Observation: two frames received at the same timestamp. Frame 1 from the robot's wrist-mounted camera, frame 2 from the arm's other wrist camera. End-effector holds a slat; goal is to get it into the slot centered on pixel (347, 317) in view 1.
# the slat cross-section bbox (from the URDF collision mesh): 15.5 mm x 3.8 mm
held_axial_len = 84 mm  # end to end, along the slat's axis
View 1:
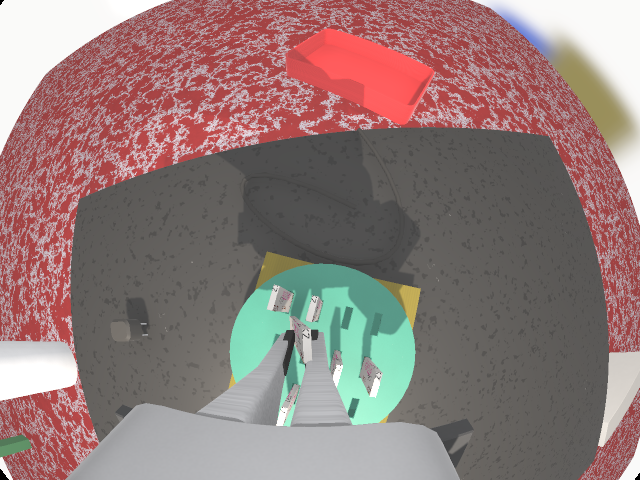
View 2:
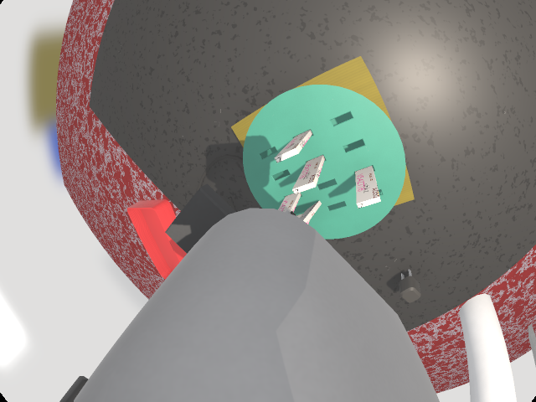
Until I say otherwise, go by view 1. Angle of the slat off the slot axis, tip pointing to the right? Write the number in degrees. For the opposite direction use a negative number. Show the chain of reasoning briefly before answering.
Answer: Tip at (292, 325)
50 mm back along its center line: (299, 335)
If it were straight, that would be at (278, 329)
The difference has a component of 20.4 px to the right
At about 1.75 px/mm, that's 20.4 / 1.75 = 11.7 mm
Its rear end leans asin(11.7 / 50) = 14° that way, so its tip points to the left
Answer: -14
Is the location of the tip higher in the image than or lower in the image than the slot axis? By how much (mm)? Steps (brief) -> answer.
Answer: Tip at (292, 325), slot at (347, 317)
Gap along the axis ≈ 3.9 mm
Pushed straight in, it lands at (293, 325)
Its miss has a component of 8.2 px toward the bottom of the picture
Scale that way ≈ 1.27 px/mm
Offset = 8.2 / 1.27 = 6.5 mm
Answer: 6.5 mm lower
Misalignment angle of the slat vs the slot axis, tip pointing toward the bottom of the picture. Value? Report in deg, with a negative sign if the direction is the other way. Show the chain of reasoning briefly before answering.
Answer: Tip at (292, 325)
50 mm back along its center line: (299, 335)
If it were straight, that would be at (278, 329)
The difference has a component of 5.4 px toward the bottom of the picture
At about 1.73 px/mm, that's 5.4 / 1.73 = 3.1 mm
Its rear end leans asin(3.1 / 50) = 4° that way, so its tip points toward the top of the picture
Answer: -4
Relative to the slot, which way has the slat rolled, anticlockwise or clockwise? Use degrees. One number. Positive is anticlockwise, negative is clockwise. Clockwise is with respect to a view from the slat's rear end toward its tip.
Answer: +17
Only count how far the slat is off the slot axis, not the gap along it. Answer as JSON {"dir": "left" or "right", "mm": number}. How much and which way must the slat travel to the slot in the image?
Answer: {"dir": "right", "mm": 41.6}
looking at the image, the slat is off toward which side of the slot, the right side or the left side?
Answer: the left side
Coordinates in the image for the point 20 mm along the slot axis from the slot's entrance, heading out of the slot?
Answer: (348, 318)
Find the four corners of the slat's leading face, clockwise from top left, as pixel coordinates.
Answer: (289, 316), (294, 315), (295, 335), (290, 335)
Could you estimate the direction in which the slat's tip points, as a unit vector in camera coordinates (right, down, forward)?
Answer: [-0.19, 0.25, 0.95]
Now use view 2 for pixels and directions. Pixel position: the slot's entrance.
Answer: (280, 175)
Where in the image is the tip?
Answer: (314, 206)
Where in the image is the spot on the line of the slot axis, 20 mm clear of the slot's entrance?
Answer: (273, 185)
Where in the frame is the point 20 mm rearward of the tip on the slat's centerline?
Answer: (308, 214)
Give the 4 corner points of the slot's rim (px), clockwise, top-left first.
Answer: (271, 176), (287, 169), (290, 174), (274, 181)
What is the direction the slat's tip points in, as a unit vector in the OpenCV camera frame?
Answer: [0.45, -0.28, 0.85]
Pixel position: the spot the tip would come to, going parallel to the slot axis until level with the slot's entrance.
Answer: (315, 204)
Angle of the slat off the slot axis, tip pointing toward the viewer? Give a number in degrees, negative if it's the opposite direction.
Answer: -9
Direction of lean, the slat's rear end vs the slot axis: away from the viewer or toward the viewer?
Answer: Toward
